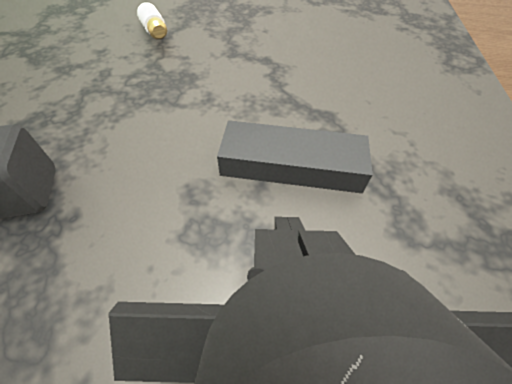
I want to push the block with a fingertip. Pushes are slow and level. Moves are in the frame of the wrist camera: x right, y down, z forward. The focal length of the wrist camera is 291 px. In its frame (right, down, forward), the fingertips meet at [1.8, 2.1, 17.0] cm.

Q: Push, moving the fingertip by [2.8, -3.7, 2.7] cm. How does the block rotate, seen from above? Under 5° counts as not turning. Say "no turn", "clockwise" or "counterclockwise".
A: counterclockwise

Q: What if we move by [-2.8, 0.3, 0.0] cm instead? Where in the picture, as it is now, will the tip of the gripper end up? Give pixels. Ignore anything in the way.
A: [237, 233]

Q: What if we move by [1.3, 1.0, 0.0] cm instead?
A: [308, 245]

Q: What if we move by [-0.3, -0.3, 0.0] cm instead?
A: [280, 223]
